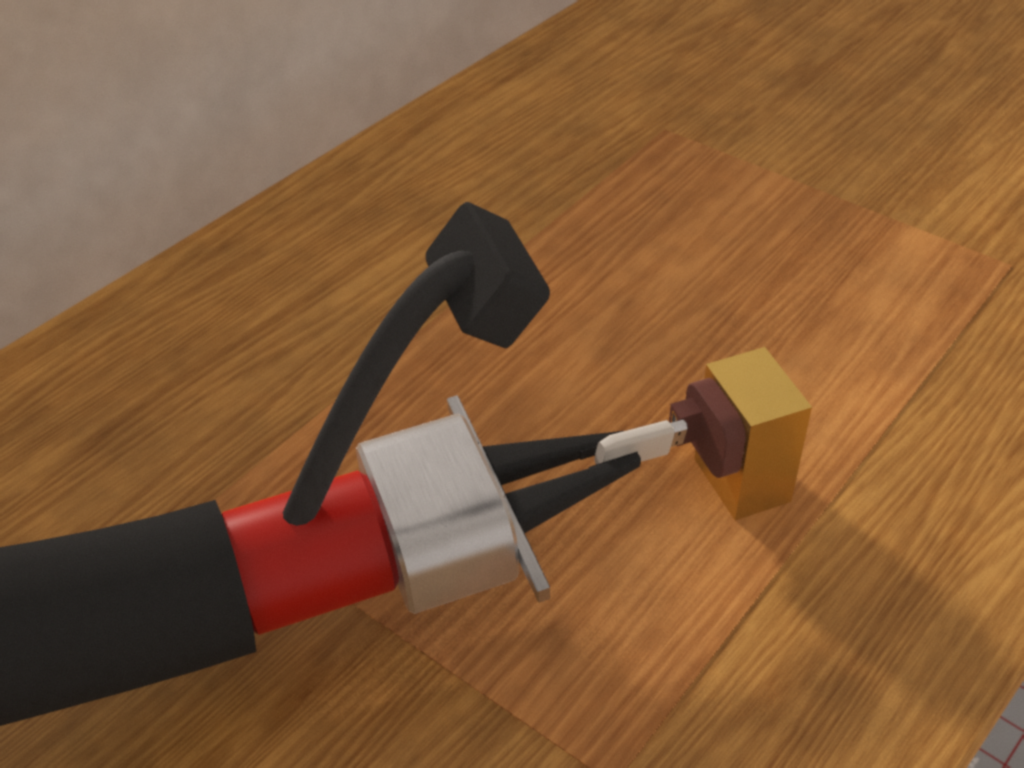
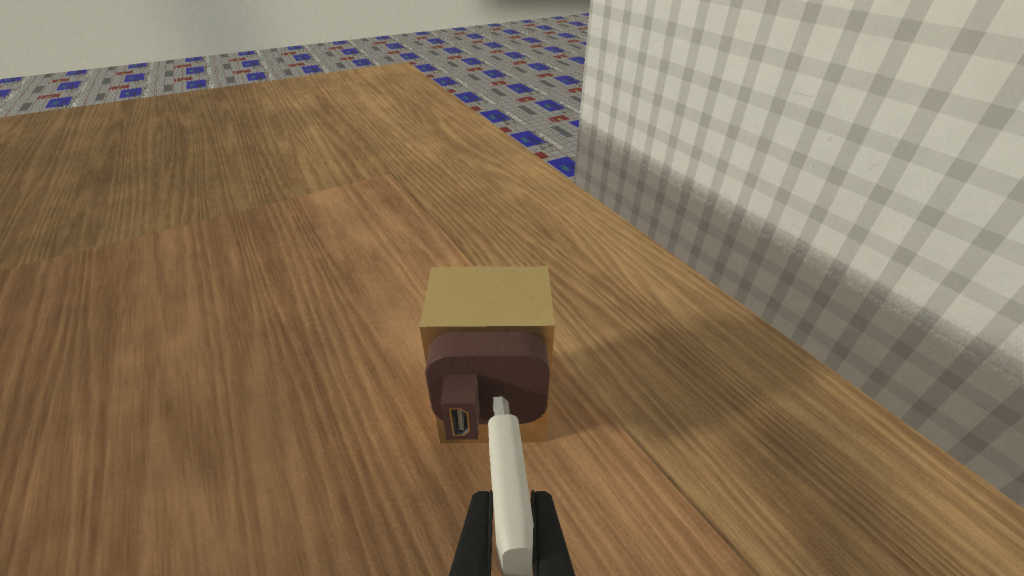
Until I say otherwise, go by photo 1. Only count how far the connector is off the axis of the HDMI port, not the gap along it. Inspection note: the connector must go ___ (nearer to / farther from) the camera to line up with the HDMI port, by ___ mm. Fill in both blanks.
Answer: Farther from, 15.3 mm
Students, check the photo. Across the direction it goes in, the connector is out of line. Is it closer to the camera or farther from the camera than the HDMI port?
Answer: Closer
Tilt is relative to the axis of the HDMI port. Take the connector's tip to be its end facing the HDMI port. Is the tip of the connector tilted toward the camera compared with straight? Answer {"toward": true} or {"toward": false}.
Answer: {"toward": false}
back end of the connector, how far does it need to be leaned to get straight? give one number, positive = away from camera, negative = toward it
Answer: +10.4°
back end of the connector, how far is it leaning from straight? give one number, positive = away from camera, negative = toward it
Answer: -10.4°
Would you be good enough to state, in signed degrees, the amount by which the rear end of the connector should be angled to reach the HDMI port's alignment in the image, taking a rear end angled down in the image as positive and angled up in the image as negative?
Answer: +1.8°
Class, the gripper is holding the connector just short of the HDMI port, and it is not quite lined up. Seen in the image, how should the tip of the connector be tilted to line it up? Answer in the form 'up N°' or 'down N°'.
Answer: up 1.8°
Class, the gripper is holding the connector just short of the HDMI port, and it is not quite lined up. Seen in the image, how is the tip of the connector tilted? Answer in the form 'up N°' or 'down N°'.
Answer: down 1.8°
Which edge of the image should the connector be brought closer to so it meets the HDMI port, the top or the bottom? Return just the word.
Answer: top
